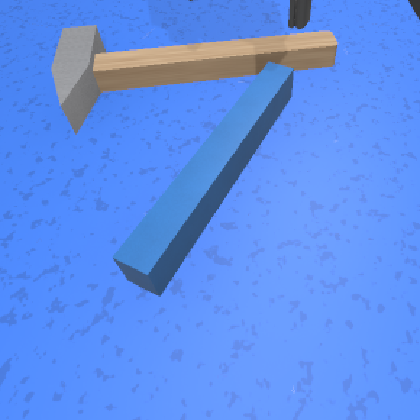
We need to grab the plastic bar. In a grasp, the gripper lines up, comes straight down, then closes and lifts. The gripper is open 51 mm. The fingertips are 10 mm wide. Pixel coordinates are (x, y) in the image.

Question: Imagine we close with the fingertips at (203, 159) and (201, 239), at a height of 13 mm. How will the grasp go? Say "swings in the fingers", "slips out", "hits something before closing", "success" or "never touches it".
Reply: hits something before closing
